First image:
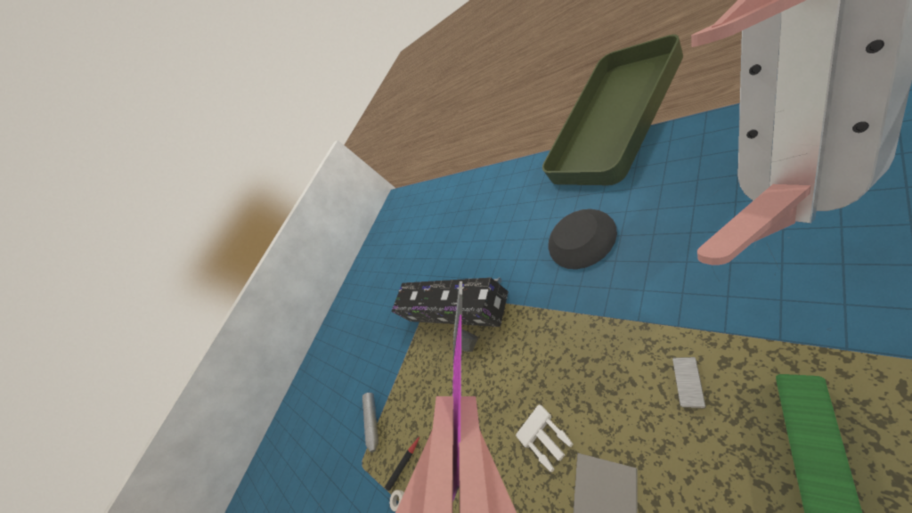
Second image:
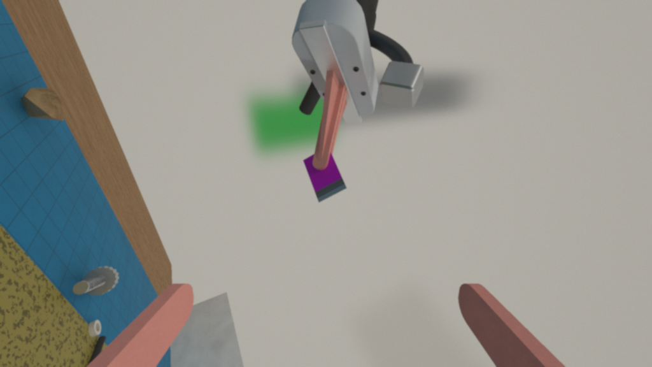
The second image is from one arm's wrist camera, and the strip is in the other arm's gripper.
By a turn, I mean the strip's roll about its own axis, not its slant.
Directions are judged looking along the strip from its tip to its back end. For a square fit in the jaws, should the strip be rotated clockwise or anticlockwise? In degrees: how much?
3° clockwise
